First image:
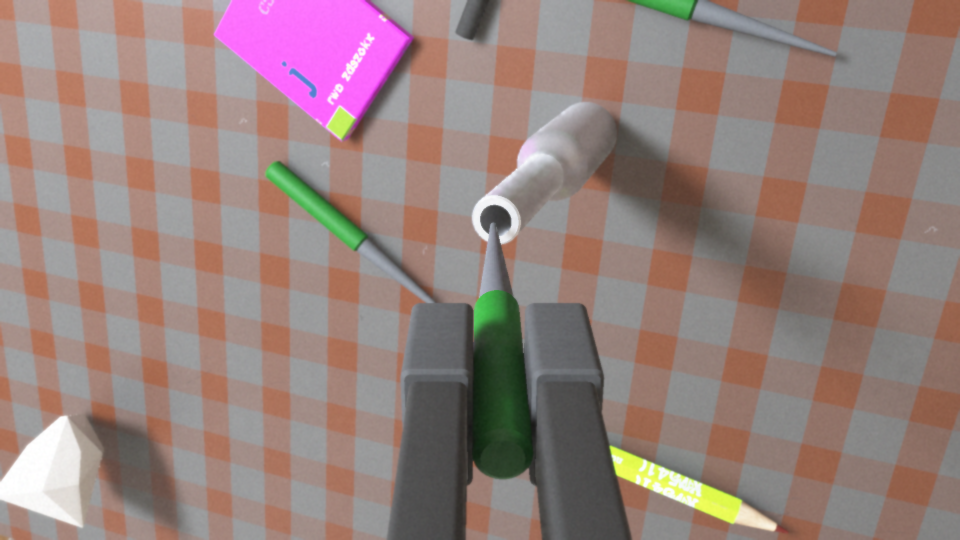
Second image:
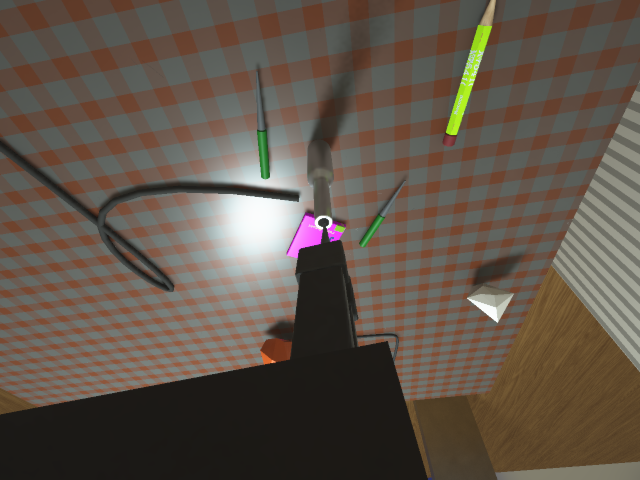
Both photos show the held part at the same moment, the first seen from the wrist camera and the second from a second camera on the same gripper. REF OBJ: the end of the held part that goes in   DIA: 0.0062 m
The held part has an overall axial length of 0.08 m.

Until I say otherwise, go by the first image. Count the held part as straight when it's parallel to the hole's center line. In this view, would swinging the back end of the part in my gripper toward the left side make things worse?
No
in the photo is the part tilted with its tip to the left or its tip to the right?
left
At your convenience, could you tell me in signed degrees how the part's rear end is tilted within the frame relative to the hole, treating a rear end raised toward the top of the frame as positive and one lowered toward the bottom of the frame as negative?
-3°
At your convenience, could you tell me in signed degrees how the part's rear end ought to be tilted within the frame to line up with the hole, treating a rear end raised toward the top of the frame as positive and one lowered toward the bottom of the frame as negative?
+3°
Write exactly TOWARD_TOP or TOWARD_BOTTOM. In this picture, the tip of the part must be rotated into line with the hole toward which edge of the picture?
TOWARD_BOTTOM
